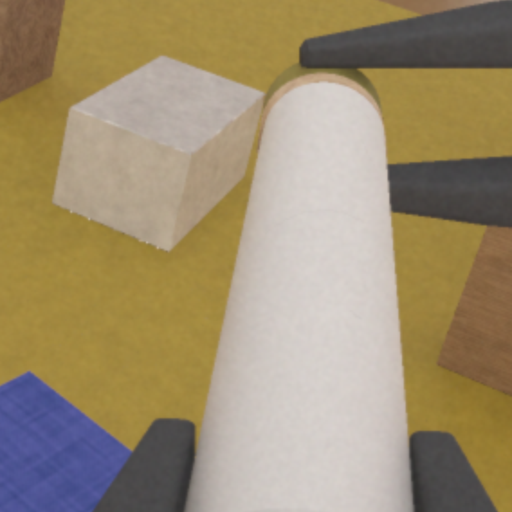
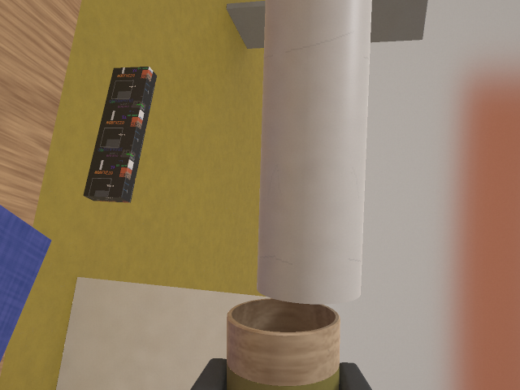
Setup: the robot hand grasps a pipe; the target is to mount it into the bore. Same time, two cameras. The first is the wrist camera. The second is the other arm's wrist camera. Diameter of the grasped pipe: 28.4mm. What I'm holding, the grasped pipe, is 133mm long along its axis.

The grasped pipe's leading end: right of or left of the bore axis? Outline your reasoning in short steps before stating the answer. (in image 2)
Tip at (308, 290), bore at (283, 313)
Gap along the axis ≈ 6.9 mm
Pushed straight in, it lands at (307, 314)
Its miss has a component of 24.4 px right
Scale that way ≈ 3.61 px/mm
Offset = 24.4 / 3.61 = 6.8 mm
Answer: right
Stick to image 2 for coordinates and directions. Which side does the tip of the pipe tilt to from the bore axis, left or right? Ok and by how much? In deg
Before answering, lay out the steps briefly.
Tip at (308, 290)
50 mm back along its center line: (314, 108)
If it were straight, that would be at (310, 107)
The difference has a component of 3.5 px right
At about 3.71 px/mm, that's 3.5 / 3.71 = 0.9 mm
Its rear end leans asin(0.9 / 50) = 1° that way, so its tip points left
Answer: 1 degree left
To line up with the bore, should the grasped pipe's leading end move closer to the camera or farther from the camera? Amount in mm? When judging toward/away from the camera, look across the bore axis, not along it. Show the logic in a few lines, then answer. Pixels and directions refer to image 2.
Image 2: tip at (308, 290), bore at (283, 313)
Image 1: tip at (323, 139), bore at (321, 152)
Let g be the gap along the axis, d the offset away from image 2's camera, and s the offset to the right in image 2
s ≈ 6.8 mm
In image 2 it looks 6.5 mm out along the axis: 0.95 g + 0.31 d - 0.01 s = 6.5
In image 1 it looks 0.4 mm across the axis (right is positive): -1.0 d + 0.05 s = 0.4
Solving: g = 6.9 mm, d = -0.1 mm
Answer: 0.1 mm farther
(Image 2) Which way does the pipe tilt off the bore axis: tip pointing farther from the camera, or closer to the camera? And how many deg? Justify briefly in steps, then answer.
If it were straight, the pipe would be seen about 75° from end-on
It's seen about 76° from end-on
Its rear end leans 76 - 75 = 1° farther from the camera, so its tip points closer to the camera
Answer: 1 degree closer
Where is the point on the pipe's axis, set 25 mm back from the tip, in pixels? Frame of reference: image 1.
(320, 186)
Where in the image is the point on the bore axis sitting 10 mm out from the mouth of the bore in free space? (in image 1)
(321, 171)
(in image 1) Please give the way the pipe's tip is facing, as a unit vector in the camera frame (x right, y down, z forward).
[0.08, -0.35, 0.93]
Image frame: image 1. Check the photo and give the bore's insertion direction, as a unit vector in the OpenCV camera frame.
[0.06, -0.37, 0.93]
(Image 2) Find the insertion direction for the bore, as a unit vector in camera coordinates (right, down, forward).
[-0.01, 1.00, 0.06]
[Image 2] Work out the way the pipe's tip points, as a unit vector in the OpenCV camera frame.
[-0.03, 1.00, 0.04]
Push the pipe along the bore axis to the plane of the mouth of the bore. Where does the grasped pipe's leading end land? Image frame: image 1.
(323, 127)
